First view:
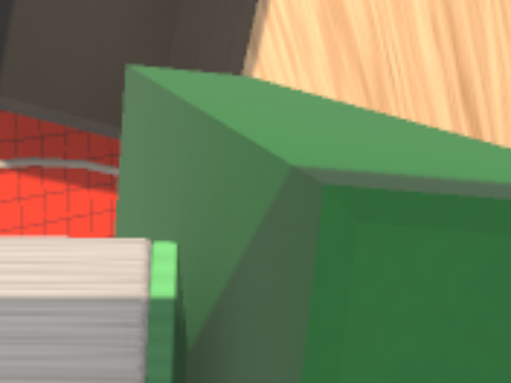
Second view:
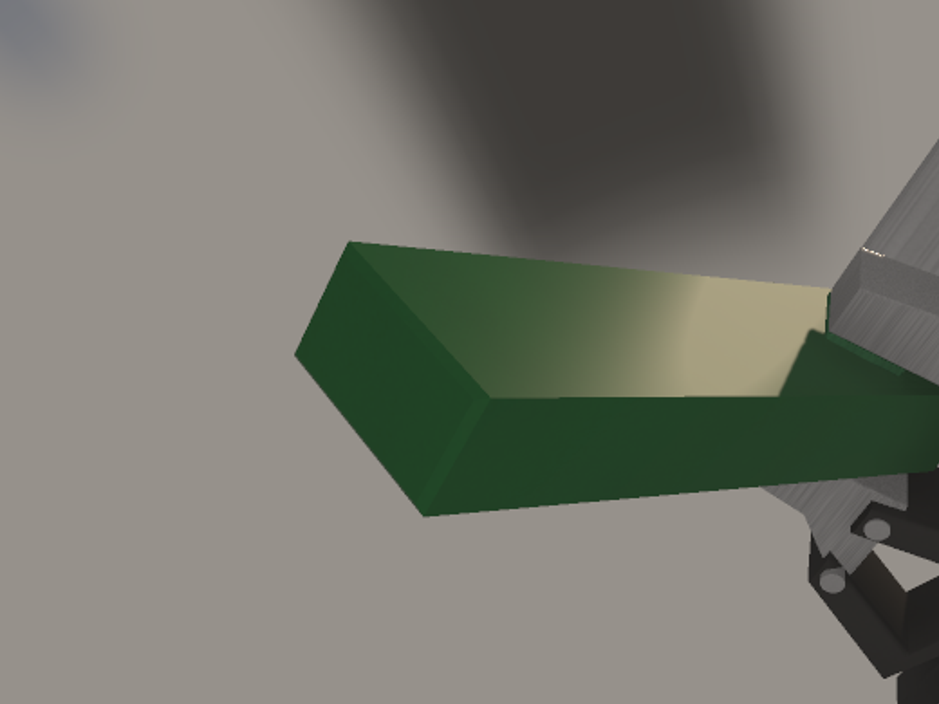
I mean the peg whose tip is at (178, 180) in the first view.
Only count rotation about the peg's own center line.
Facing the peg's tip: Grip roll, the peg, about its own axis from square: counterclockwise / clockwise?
Counterclockwise

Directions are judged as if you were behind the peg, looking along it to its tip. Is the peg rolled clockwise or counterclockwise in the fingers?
Clockwise
